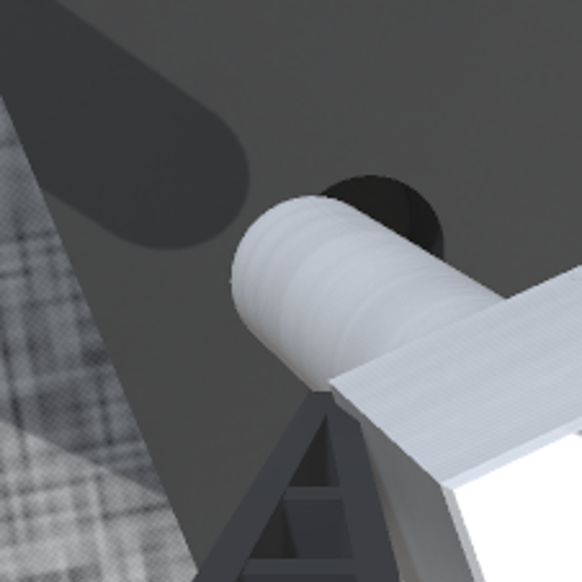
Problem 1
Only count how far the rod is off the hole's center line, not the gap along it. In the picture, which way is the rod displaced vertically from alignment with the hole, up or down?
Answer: Up
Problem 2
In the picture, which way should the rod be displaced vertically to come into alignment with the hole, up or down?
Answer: Down
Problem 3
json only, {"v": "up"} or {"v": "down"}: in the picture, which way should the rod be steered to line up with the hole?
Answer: {"v": "down"}
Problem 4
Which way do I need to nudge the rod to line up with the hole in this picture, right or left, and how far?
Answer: Right, 9.3 mm
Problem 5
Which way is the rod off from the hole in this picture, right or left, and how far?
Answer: Left, 9.3 mm
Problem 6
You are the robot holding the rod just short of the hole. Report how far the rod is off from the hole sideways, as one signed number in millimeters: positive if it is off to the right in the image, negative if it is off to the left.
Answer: -9.3 mm
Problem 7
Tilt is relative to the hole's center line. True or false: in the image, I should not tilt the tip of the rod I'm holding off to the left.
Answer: True
